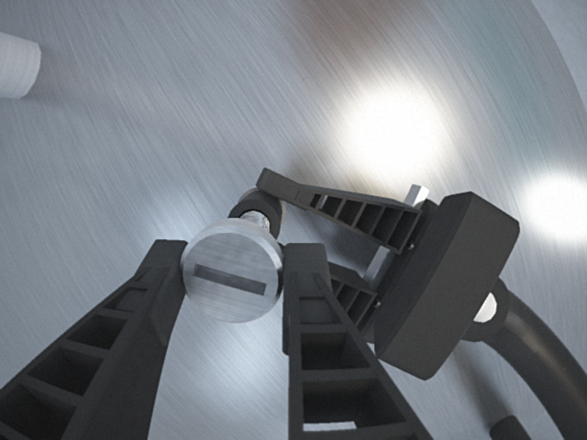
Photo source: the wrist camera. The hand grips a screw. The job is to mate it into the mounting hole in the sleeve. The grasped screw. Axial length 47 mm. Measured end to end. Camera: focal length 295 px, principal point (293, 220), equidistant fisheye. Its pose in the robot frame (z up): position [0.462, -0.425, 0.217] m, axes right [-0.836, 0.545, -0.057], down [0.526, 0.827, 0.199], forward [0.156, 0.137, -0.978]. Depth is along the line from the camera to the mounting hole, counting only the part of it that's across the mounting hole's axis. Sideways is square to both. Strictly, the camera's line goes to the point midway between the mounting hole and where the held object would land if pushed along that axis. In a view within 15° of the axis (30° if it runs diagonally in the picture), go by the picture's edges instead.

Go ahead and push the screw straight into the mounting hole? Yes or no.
Yes. It's lined up and straight, so push it straight in.
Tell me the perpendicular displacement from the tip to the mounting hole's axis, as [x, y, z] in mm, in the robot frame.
[0.1, -0.2, 0.0]
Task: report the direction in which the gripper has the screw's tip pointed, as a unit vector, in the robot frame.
[0.06, -0.05, -1.00]
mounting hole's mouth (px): (253, 226)
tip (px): (253, 226)
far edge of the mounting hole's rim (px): (245, 240)
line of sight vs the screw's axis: 15 degrees
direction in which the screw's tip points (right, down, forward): [-0.02, -0.21, 0.98]
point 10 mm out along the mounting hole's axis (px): (249, 233)
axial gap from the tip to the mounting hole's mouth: 0.2 mm
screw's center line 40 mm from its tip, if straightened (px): (233, 267)
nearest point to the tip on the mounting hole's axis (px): (253, 226)
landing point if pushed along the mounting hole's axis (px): (253, 226)
